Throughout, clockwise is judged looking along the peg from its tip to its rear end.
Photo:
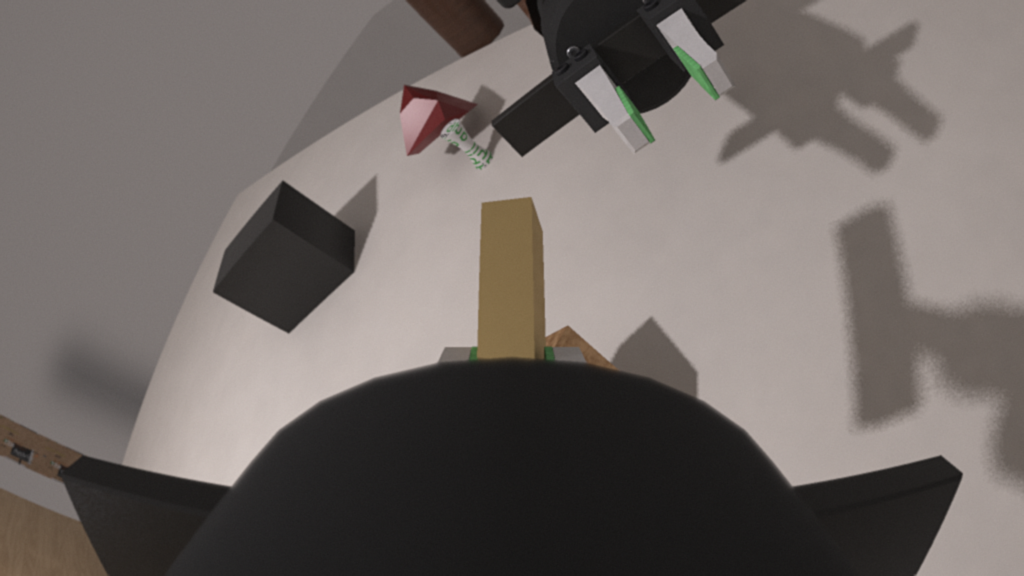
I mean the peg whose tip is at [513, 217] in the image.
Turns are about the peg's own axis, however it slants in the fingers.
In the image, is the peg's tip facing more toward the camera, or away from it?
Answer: Away
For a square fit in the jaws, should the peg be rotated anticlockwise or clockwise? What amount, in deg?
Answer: 12° anticlockwise
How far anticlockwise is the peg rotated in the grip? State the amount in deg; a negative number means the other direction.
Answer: -12
